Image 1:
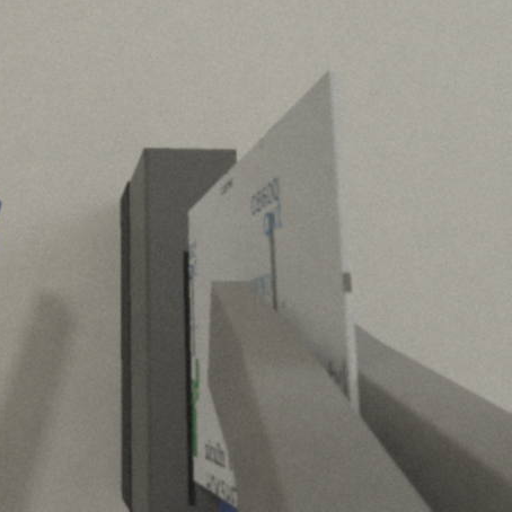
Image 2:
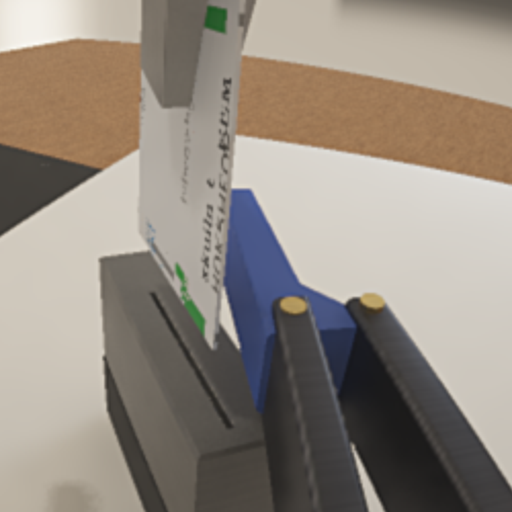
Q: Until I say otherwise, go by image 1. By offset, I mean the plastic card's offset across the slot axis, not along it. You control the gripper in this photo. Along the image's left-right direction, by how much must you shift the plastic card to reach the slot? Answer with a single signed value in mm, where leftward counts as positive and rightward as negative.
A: -1.4 mm
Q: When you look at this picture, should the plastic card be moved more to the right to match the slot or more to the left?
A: right
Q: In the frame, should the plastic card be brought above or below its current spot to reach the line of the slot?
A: Below
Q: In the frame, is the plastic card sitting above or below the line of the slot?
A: Above
